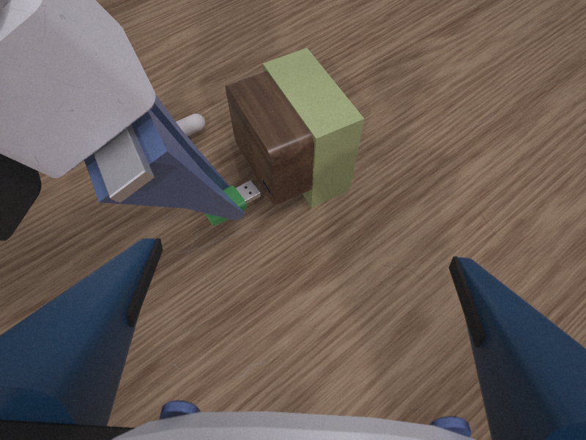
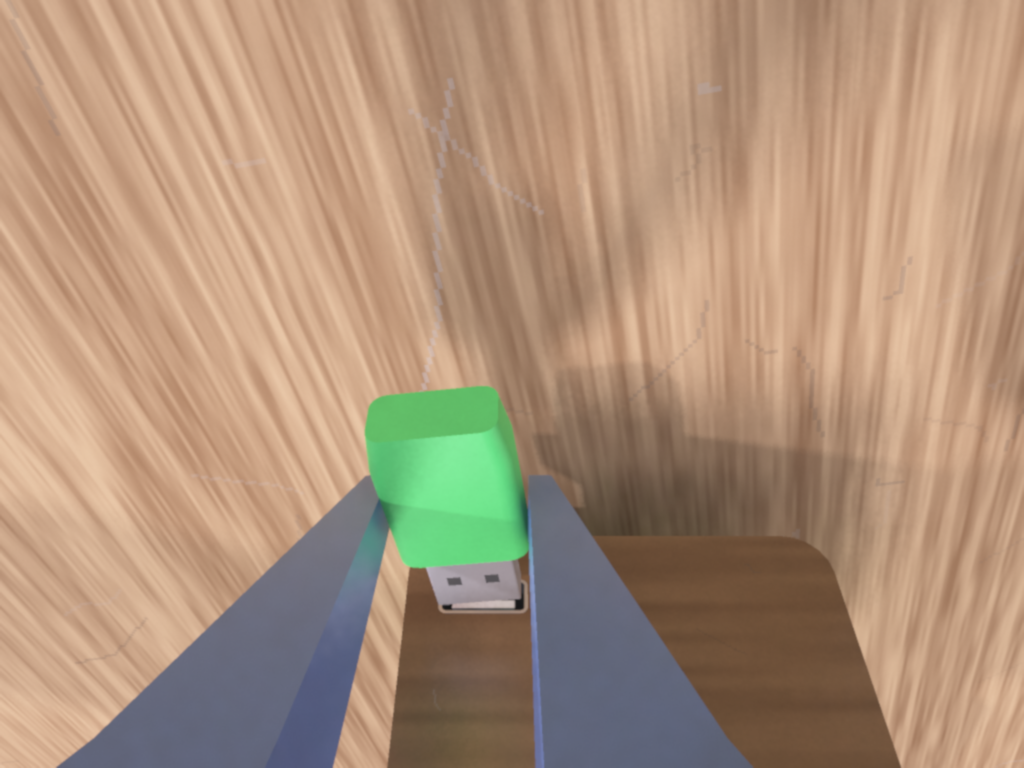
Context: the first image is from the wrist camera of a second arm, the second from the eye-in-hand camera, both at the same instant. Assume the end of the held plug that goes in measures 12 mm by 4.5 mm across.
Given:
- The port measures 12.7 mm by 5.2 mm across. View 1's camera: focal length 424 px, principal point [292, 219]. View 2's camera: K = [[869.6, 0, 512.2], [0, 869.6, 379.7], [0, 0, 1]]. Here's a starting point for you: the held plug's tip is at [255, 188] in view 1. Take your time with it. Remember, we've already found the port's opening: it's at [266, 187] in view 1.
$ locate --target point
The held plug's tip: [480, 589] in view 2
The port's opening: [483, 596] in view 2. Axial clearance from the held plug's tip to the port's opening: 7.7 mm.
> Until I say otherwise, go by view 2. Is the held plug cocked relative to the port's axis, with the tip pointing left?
No
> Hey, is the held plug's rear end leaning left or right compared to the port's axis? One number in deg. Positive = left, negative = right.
8
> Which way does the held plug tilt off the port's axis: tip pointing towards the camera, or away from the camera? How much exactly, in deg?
Away, 1 degree
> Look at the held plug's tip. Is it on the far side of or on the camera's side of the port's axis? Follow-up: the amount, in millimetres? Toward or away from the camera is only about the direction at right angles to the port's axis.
Camera's side, 4 mm
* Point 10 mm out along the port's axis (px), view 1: [252, 192]
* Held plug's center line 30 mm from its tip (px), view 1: [215, 210]
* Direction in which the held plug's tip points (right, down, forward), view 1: [0.82, -0.48, 0.31]
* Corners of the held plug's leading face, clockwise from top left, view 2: [440, 579], [521, 573], [521, 599], [438, 606]
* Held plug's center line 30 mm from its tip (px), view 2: [441, 449]
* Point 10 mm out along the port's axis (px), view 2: [482, 555]
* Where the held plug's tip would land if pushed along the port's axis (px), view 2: [481, 620]
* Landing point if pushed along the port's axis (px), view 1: [266, 183]
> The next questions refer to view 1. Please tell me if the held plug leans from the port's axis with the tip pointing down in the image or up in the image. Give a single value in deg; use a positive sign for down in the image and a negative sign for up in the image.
-5
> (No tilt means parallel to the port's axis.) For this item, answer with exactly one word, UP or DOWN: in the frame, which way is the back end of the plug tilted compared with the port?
DOWN
